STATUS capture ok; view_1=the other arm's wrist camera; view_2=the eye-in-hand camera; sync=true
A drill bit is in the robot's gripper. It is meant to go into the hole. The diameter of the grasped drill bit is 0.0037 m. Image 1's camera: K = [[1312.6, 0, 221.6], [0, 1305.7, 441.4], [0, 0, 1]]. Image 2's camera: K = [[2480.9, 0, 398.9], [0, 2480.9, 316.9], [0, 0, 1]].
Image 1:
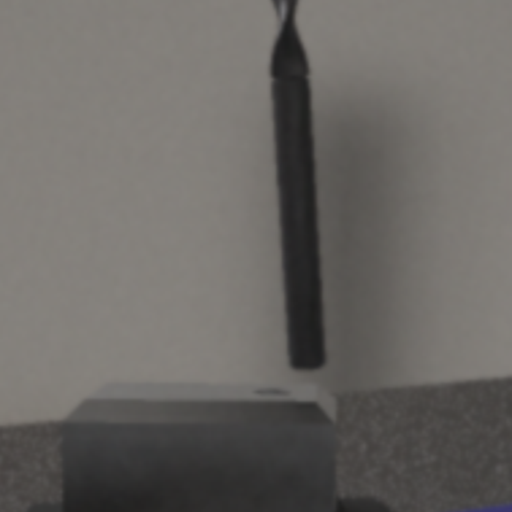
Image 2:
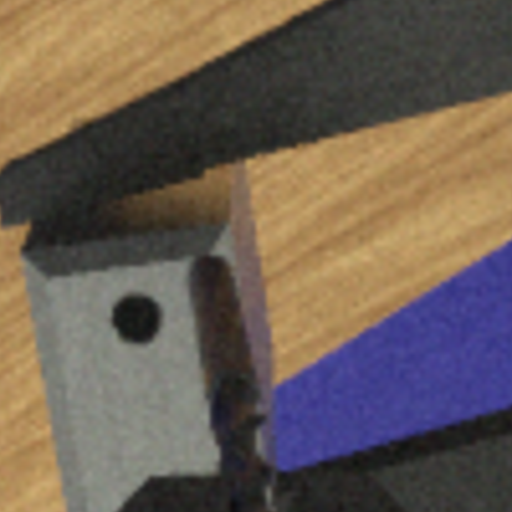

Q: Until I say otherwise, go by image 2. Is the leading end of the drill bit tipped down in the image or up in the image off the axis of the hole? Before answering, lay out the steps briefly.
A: Leading end at (210, 276)
30 mm back along its center line: (235, 408)
If it were straight, that would be at (201, 385)
The difference has a component of 23.6 px down in the image
At about 14.22 px/mm, that's 23.6 / 14.22 = 1.7 mm
Its back end leans asin(1.7 / 30) = 3° that way, so its leading end points up in the image
=> Up
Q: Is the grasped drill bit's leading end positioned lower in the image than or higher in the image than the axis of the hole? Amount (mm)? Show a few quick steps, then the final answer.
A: Leading end at (210, 276), hole at (136, 319)
Gap along the axis ≈ 3.3 mm
Pushed straight in, it lands at (210, 265)
Its miss has a component of 52.6 px up in the image
Scale that way ≈ 12.06 px/mm
Offset = 52.6 / 12.06 = 4.4 mm
=> Higher, 4.4 mm
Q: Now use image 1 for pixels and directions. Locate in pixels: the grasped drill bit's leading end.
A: (307, 367)
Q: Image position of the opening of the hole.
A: (274, 391)
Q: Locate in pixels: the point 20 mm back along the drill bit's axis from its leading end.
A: (295, 161)
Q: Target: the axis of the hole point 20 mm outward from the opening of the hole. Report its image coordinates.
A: (275, 196)
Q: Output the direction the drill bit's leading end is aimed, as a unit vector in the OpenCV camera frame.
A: [0.07, 0.97, 0.23]
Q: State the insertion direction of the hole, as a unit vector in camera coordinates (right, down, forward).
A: [0.00, 0.98, 0.17]
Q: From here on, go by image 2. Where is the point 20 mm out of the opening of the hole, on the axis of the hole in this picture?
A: (123, 391)
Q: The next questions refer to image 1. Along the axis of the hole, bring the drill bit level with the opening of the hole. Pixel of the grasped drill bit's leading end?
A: (307, 401)
